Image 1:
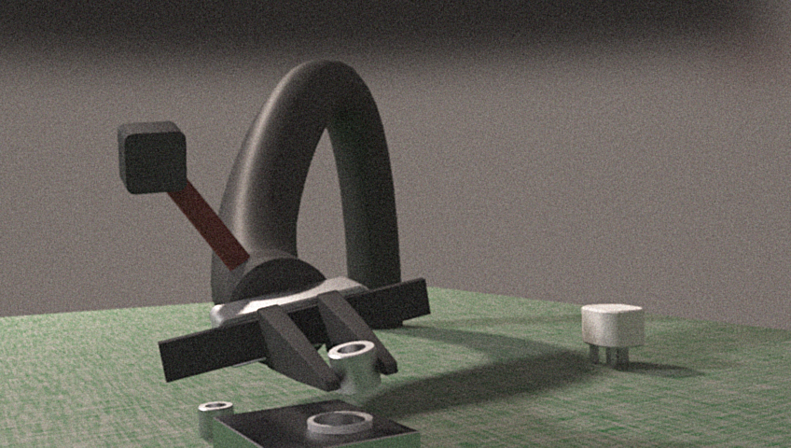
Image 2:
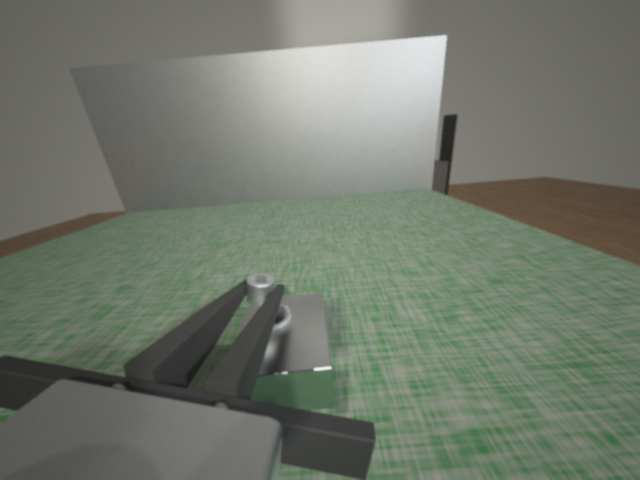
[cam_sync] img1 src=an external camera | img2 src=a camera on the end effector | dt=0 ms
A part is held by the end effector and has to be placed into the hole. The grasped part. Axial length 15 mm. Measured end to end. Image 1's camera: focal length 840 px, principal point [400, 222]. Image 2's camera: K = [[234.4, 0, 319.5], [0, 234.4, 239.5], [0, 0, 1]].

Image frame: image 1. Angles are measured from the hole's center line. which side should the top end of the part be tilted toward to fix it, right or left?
right
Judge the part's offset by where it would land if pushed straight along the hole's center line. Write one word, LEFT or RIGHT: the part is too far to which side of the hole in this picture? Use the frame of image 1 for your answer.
RIGHT
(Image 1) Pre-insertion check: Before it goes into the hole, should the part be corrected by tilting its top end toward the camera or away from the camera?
Its top end should be tilted 7.8° away from the camera.
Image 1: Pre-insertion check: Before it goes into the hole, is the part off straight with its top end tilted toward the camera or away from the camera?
Its top end is tilted 7.8° toward the camera.
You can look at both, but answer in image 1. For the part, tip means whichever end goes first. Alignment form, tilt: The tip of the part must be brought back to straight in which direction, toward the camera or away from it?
The tip must be brought back 7.8° toward the camera.
